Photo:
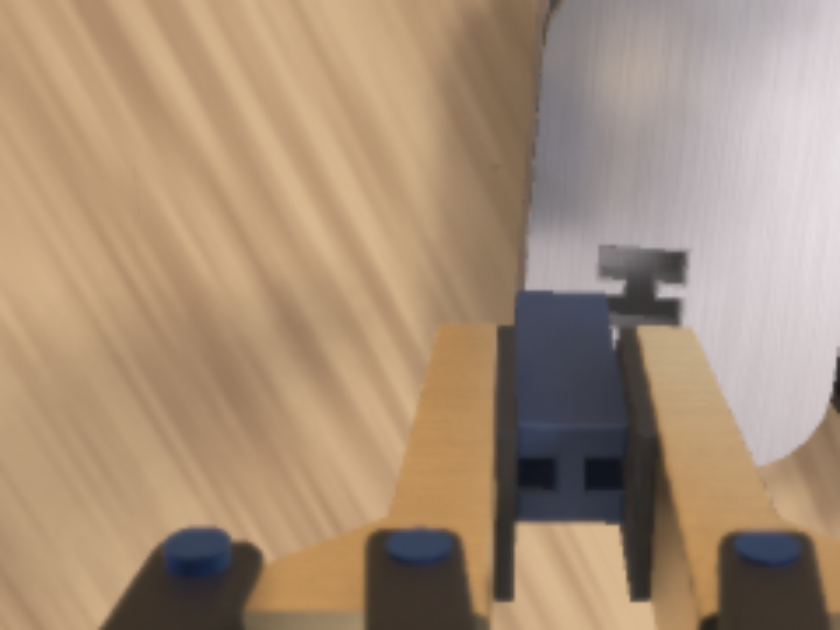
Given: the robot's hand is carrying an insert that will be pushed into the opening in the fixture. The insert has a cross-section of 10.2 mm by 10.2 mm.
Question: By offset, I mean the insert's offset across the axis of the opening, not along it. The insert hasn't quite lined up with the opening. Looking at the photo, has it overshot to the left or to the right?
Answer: It has overshot to the left.

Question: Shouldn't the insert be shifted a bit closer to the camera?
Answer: No

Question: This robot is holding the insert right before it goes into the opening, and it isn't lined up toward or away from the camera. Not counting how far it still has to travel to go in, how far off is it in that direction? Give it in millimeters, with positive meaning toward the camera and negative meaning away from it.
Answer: +5.5 mm

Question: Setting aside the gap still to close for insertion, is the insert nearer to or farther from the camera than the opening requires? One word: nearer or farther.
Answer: nearer

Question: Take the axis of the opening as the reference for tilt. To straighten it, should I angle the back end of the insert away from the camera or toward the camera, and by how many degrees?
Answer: Away from the camera, 2 degrees

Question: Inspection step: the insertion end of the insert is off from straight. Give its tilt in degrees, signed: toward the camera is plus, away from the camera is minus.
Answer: -2°

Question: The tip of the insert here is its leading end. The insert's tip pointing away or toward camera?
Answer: away
